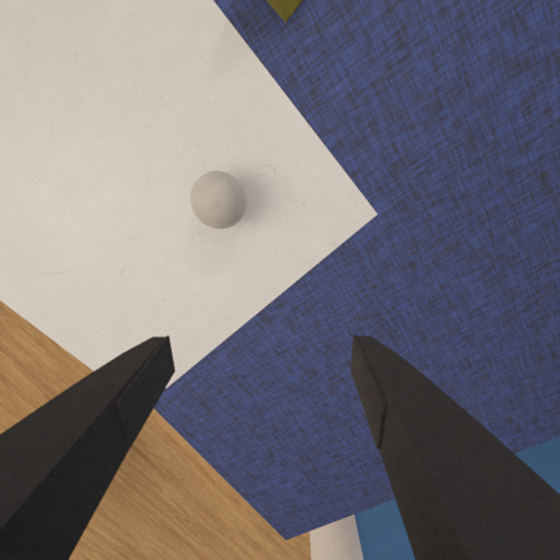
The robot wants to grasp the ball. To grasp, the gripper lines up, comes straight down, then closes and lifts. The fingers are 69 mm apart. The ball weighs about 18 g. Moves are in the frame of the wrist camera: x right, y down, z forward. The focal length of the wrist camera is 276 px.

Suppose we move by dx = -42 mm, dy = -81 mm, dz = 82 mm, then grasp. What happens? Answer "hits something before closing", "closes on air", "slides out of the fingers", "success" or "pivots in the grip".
success

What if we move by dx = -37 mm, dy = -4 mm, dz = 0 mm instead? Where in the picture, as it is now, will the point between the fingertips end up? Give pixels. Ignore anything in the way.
[166, 342]

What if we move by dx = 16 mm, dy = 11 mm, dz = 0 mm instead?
[304, 381]
